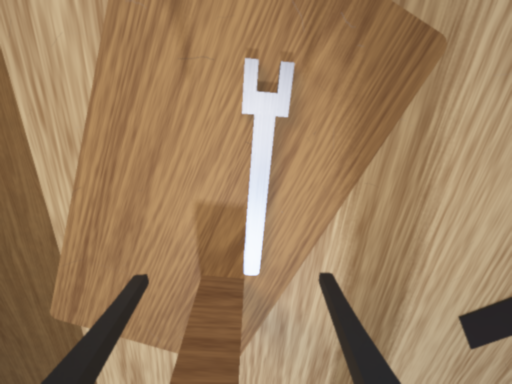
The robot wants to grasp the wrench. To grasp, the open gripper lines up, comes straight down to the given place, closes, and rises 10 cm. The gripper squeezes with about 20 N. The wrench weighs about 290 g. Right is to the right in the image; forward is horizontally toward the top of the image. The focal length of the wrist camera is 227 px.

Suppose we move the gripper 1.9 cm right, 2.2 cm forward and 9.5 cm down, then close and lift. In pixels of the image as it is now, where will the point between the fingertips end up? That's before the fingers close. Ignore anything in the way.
[264, 172]

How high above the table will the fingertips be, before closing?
2.0 cm

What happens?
The fingers miss it, and close on air.

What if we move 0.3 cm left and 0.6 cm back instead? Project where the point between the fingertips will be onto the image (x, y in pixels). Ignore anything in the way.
[227, 287]

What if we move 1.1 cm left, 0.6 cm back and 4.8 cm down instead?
[223, 232]

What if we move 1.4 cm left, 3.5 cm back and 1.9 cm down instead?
[215, 301]

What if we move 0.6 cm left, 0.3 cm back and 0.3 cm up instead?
[220, 286]

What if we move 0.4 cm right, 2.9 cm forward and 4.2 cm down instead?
[244, 189]

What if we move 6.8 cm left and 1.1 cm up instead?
[73, 296]

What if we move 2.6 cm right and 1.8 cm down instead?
[283, 254]

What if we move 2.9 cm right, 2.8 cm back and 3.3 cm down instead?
[283, 273]
